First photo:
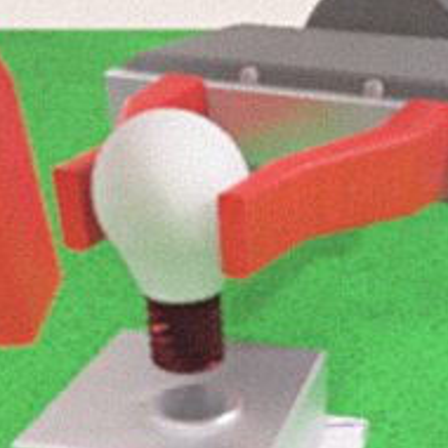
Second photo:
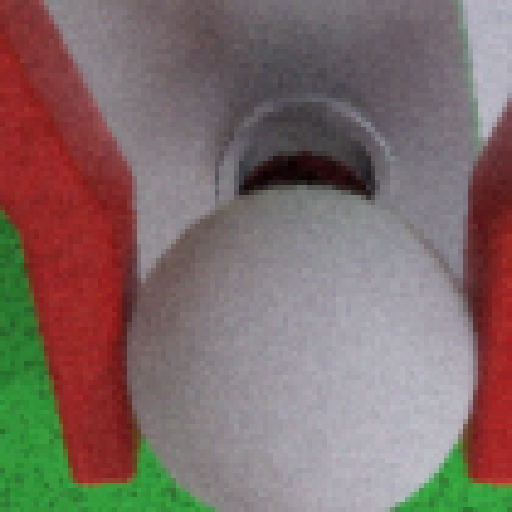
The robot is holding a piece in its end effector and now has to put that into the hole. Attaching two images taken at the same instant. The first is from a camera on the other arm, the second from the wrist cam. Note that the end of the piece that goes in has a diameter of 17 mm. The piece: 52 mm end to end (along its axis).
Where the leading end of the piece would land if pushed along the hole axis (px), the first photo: (192, 401)
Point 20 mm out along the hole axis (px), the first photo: (186, 320)
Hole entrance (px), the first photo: (192, 401)
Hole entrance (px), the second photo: (305, 187)
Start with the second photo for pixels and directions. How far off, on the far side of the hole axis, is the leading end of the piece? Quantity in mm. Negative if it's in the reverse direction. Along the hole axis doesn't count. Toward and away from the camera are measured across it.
0.0
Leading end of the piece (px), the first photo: (188, 359)
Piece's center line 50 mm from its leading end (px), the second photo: (299, 438)
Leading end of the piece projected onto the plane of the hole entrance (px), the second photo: (304, 186)
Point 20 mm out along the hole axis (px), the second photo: (306, 247)
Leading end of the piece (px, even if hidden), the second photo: (304, 216)
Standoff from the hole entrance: 10.6 mm
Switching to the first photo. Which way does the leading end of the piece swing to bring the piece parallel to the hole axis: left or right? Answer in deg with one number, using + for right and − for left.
-1
